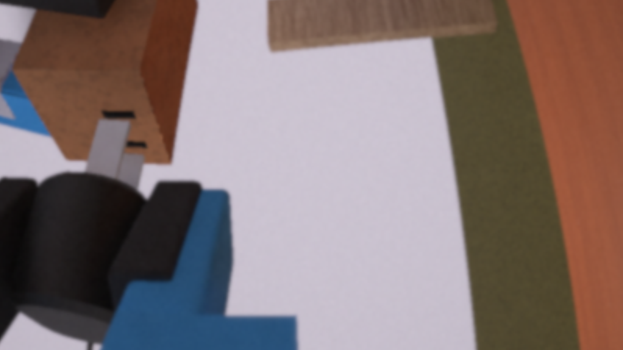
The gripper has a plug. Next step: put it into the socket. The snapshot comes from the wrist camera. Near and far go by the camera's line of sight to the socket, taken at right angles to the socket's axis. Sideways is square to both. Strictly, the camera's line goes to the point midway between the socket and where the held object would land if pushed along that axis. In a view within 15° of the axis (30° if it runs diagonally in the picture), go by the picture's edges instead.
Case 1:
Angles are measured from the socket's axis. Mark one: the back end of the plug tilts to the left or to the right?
left

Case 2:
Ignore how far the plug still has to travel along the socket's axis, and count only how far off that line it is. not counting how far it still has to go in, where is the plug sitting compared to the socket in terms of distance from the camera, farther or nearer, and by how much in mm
nearer, 14.9 mm

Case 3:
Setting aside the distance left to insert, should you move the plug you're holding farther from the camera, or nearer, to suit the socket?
Farther

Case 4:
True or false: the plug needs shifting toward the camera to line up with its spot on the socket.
False
